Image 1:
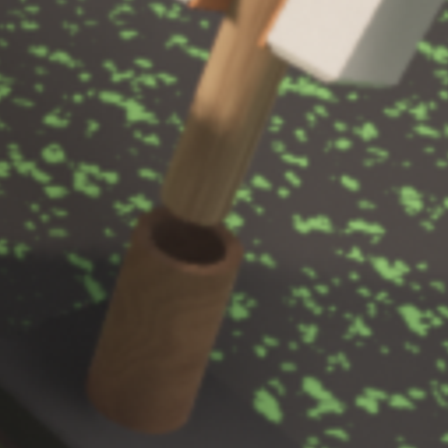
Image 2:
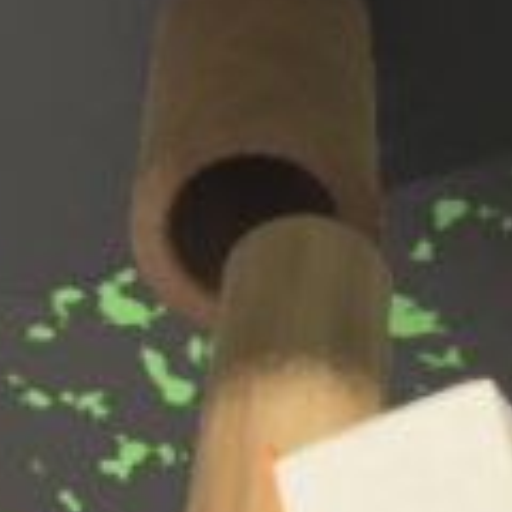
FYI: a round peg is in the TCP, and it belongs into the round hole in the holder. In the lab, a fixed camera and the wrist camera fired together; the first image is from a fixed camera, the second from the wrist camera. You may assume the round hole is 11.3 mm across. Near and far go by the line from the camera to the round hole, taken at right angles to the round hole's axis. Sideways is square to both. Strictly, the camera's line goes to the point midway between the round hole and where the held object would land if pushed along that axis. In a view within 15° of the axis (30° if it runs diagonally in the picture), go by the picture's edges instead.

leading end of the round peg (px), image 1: (193, 204)
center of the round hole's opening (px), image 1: (188, 239)
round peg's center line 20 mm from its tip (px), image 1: (233, 103)
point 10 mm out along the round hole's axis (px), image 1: (205, 188)
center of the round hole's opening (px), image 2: (254, 232)
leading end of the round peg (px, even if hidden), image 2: (307, 281)
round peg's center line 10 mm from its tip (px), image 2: (299, 363)
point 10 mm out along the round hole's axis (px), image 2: (250, 306)
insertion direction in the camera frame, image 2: [0.24, -0.44, 0.87]
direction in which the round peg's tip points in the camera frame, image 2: [0.28, -0.46, 0.84]
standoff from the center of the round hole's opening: 4 mm
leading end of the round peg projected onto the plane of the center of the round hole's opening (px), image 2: (307, 253)
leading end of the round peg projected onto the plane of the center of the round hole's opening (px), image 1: (187, 224)

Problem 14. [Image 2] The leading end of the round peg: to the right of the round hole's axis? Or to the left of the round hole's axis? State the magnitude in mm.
3 mm right

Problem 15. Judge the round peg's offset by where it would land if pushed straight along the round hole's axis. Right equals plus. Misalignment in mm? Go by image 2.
3 mm

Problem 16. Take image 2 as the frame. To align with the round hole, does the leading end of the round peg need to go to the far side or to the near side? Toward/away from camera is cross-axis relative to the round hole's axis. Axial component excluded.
near side

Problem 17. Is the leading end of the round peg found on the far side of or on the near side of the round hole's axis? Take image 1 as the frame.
far side

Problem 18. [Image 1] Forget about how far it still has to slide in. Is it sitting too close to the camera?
No
